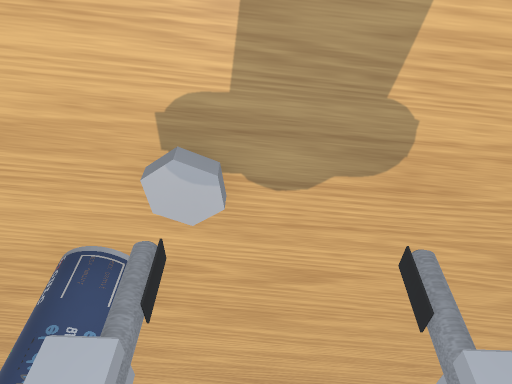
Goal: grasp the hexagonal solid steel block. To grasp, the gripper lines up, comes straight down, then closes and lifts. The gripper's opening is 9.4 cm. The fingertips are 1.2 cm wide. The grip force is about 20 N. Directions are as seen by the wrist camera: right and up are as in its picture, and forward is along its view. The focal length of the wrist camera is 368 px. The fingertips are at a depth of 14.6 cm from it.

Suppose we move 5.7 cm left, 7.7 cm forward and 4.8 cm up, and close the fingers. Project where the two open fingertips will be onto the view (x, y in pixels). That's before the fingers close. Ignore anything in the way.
(101, 149) and (256, 153)

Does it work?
No

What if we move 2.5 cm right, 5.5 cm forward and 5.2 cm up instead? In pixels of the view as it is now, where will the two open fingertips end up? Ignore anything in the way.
(235, 137) and (407, 142)
